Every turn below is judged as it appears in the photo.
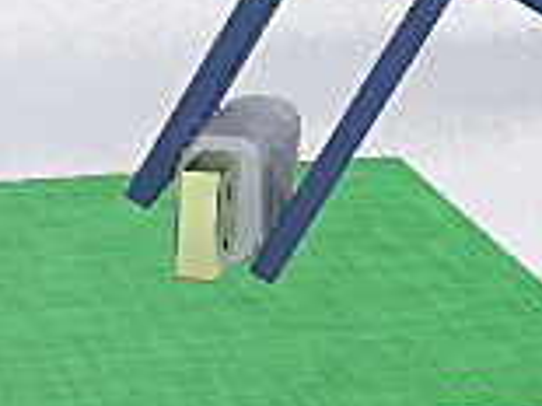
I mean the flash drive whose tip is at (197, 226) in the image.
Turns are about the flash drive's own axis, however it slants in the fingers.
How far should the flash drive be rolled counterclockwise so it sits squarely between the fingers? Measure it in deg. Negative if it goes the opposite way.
-27.3
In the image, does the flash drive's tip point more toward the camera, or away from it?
Toward
